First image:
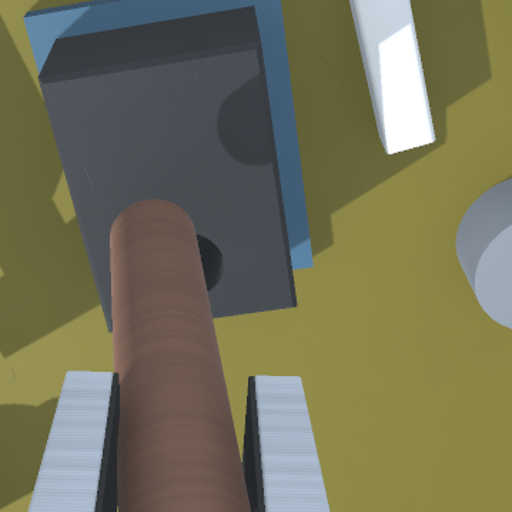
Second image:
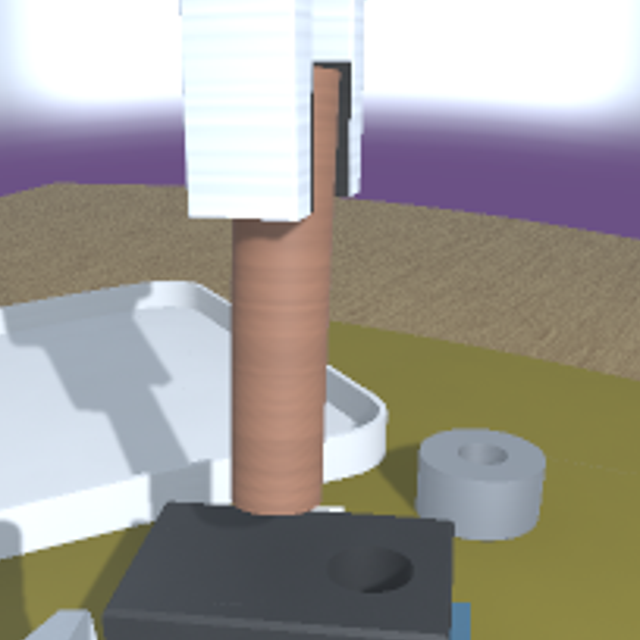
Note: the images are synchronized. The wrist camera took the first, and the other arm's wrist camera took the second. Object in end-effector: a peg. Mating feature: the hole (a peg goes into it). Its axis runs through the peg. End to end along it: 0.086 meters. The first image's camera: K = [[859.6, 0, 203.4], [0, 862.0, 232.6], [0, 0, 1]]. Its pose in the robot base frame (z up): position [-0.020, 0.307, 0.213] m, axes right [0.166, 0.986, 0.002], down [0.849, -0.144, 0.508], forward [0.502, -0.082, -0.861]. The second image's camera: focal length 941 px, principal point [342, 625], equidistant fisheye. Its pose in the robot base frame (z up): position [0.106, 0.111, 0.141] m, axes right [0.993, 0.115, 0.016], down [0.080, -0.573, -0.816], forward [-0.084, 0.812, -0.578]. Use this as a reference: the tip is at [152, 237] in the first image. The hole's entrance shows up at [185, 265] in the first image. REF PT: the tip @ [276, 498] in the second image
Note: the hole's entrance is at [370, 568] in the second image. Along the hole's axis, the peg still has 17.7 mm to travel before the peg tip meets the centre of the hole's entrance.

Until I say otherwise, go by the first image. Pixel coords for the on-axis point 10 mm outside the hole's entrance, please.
[185, 288]
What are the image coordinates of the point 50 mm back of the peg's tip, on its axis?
[170, 387]
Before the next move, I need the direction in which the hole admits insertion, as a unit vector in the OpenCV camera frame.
[0.00, -0.51, 0.86]
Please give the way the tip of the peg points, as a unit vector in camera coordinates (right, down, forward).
[-0.11, -0.50, 0.86]
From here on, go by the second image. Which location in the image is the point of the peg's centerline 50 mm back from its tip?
[281, 255]
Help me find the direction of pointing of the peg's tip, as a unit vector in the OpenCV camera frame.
[-0.04, 0.87, 0.49]
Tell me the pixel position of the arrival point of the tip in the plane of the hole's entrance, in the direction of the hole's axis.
[277, 570]
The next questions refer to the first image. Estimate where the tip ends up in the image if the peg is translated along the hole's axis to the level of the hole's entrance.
[156, 199]
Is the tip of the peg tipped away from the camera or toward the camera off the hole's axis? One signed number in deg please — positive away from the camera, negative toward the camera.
+0.5
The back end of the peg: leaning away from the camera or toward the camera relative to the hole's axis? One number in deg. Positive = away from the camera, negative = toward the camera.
-0.5
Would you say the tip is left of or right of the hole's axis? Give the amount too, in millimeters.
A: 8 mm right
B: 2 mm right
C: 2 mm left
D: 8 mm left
D
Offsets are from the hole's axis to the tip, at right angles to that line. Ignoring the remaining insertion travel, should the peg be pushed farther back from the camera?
Yes.
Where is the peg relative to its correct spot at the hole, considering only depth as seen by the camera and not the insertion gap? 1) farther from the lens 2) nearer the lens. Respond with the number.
2
